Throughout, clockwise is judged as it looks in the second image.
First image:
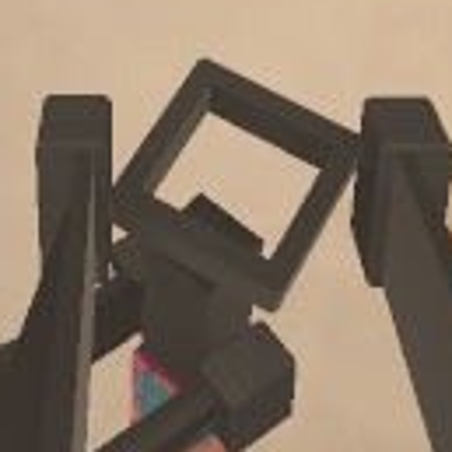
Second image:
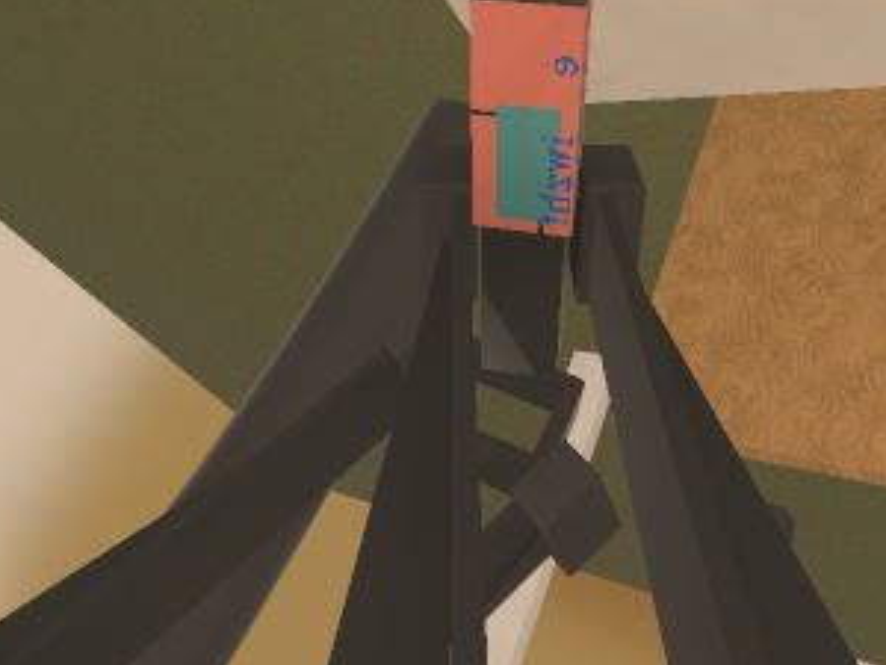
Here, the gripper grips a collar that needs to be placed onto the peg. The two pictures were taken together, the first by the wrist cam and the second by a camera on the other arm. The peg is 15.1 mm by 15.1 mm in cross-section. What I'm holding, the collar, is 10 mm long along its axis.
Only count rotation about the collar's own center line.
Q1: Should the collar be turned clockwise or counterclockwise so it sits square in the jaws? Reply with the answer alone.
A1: clockwise
